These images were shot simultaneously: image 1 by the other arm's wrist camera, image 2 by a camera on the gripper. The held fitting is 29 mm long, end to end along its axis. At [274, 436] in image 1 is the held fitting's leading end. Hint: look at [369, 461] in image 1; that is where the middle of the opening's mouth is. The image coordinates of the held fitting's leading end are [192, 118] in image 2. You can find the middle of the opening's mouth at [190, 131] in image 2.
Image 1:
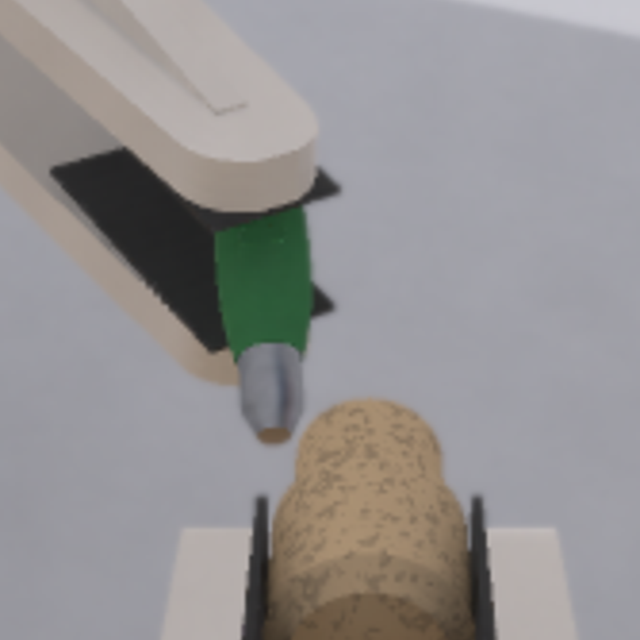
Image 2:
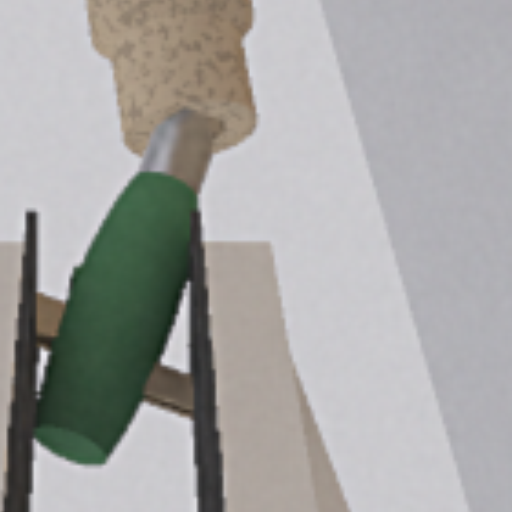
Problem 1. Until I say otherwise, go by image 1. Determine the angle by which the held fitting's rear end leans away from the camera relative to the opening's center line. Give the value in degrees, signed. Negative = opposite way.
-27
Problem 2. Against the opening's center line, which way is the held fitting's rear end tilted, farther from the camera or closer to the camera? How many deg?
closer, 27°
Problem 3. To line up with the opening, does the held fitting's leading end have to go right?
yes
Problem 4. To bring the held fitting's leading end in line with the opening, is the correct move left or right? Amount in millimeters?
right, 7.7 mm
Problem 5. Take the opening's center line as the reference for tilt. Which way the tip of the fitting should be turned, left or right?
It should be turned to the left.
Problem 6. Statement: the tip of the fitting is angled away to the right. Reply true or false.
true
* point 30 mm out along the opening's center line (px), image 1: [369, 283]
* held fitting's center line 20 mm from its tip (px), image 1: [261, 235]
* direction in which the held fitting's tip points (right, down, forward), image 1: [0.09, 0.77, -0.64]
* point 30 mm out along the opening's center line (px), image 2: [251, 488]
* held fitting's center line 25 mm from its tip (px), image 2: [89, 396]
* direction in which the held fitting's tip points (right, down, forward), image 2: [0.33, -0.72, 0.61]
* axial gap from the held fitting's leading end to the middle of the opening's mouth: 2.4 mm
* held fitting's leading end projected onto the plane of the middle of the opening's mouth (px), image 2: [188, 92]
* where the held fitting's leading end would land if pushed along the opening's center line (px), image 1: [273, 452]
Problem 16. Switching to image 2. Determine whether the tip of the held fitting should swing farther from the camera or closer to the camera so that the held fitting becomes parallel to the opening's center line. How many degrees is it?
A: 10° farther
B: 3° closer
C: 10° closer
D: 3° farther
C
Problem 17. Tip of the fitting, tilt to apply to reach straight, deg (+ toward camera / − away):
10°
